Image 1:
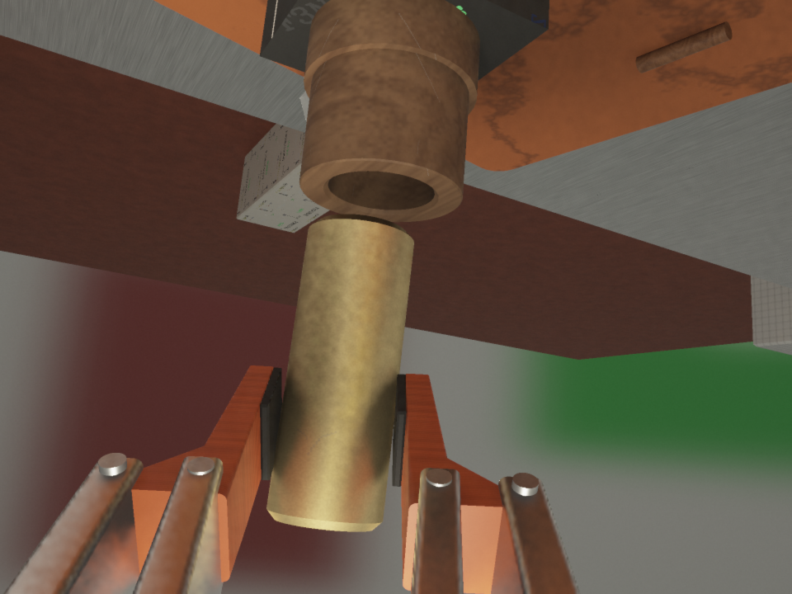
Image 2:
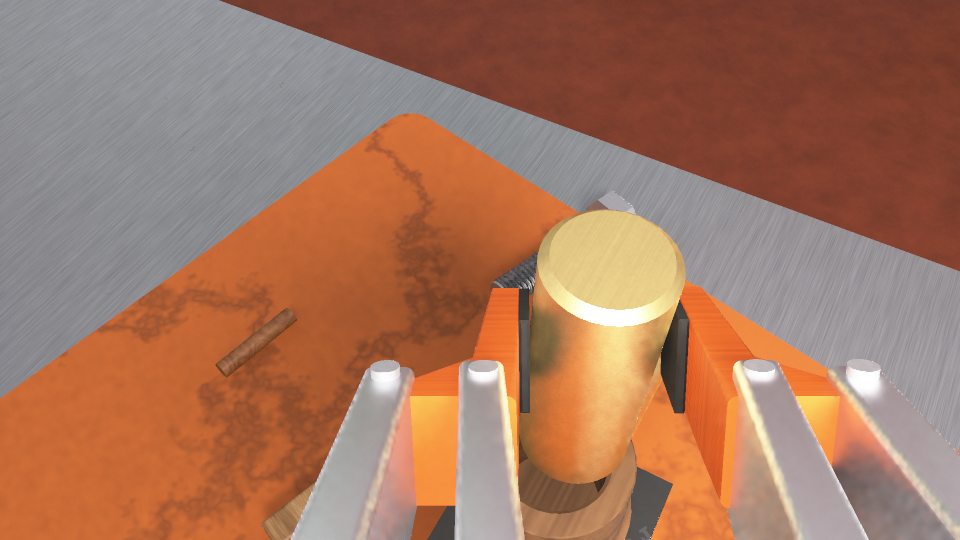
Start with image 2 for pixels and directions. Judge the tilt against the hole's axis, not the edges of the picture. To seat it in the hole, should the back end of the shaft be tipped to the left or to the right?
left

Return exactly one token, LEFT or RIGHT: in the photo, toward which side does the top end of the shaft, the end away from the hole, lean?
RIGHT

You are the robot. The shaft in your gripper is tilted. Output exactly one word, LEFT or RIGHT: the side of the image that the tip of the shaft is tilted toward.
LEFT

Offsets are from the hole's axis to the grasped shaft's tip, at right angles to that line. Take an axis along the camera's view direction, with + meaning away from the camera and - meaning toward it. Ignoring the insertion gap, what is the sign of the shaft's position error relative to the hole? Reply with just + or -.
+

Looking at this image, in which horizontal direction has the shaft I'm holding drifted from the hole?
To the right.
